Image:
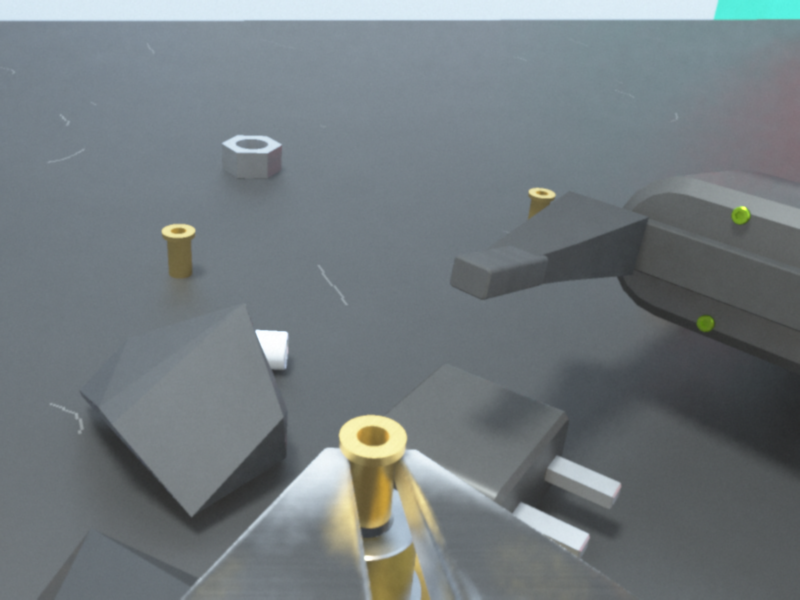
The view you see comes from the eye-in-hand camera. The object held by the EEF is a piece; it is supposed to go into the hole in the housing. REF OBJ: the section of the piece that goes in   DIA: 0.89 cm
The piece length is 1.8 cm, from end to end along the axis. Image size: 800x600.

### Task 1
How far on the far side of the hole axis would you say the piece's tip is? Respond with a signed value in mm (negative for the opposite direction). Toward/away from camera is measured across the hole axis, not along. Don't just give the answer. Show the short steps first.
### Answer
Lower end at (368, 510), hole at (366, 517)
Gap along the axis ≈ 3.3 mm
Pushed straight in, it lands at (367, 523)
Its miss has a component of 6.3 px nearer to the camera
Scale that way ≈ 3.73 px/mm
Offset = 6.3 / 3.73 = 1.7 mm
Answer: -1.7
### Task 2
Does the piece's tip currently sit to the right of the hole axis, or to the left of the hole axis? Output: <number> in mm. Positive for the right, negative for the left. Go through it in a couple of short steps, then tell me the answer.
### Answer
Lower end at (368, 510), hole at (366, 517)
Gap along the axis ≈ 3.3 mm
Pushed straight in, it lands at (367, 523)
Its miss has a component of 1.5 px to the right
Scale that way ≈ 5.21 px/mm
Offset = 1.5 / 5.21 = 0.3 mm
Answer: 0.3
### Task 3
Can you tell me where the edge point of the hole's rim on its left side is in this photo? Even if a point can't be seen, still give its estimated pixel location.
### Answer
(342, 515)
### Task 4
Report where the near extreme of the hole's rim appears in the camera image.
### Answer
(364, 534)
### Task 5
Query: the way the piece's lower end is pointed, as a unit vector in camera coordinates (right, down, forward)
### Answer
[-0.07, 0.88, 0.47]
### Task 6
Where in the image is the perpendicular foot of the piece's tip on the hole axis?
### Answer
(367, 504)
